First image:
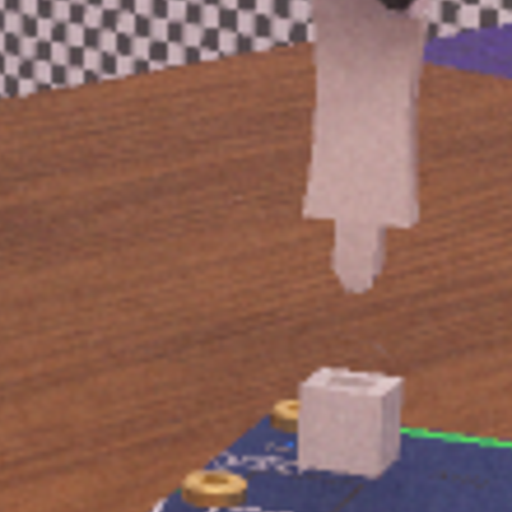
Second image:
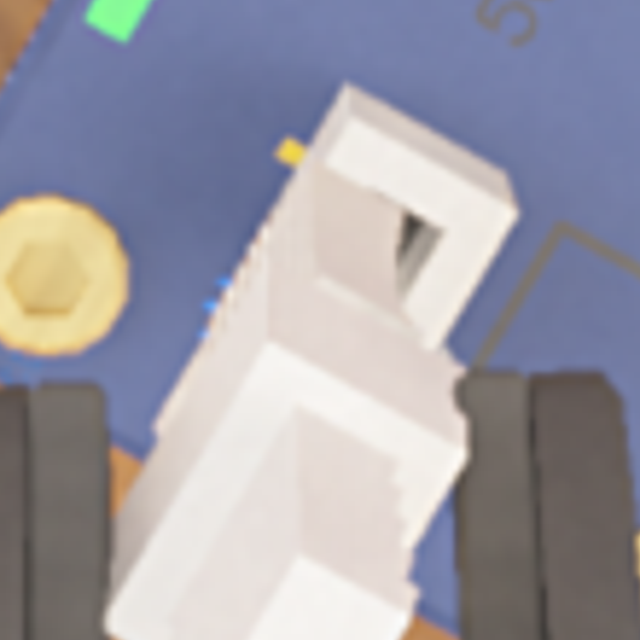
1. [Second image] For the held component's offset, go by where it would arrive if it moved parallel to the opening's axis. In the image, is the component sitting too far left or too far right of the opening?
Left

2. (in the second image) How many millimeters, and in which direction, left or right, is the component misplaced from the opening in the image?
4.1 mm, left

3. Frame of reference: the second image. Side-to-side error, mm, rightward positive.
-4.1 mm

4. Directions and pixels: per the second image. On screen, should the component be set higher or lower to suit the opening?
lower

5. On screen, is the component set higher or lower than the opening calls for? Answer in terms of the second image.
higher

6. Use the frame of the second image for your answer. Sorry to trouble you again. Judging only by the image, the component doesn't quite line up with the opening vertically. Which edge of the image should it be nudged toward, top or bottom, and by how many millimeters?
Bottom, 1.1 mm
